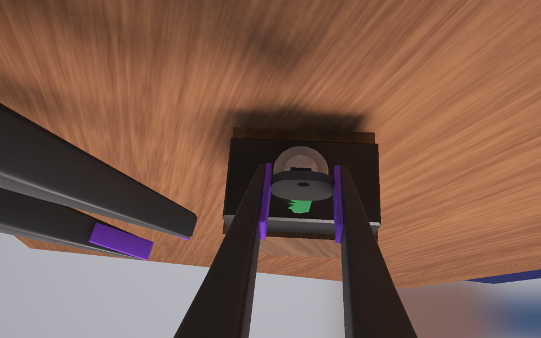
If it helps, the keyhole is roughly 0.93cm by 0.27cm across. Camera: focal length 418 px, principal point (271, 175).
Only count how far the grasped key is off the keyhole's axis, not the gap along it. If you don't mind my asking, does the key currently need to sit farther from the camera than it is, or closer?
farther
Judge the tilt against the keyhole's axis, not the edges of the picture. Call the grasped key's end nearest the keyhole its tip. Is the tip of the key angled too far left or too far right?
Too far left
